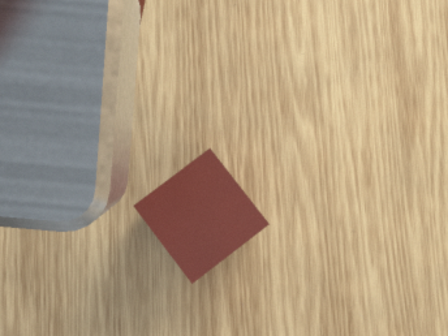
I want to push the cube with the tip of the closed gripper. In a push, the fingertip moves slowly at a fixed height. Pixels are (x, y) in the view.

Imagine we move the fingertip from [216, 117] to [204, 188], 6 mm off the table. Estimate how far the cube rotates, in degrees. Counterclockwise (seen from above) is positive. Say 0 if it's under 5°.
0
